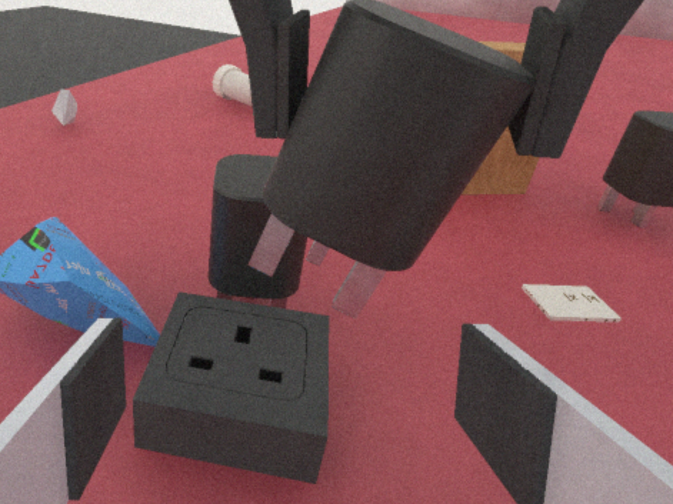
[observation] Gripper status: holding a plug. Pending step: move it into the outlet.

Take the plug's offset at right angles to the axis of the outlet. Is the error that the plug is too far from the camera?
No
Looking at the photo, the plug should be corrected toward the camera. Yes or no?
No
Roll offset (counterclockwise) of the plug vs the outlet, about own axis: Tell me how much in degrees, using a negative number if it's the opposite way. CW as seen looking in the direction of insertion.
-9.5
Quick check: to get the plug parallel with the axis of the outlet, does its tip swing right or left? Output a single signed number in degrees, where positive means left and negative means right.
-15.5
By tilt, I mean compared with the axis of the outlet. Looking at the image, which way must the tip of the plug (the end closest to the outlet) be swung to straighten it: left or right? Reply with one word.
right
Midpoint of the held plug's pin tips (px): [309, 270]
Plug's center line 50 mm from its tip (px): [410, 84]
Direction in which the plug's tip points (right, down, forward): [-0.32, 0.78, 0.54]
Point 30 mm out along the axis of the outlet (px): [248, 273]
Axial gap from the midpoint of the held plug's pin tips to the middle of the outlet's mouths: 43.6 mm
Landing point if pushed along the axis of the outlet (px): [287, 390]
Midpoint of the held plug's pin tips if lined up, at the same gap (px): [252, 233]
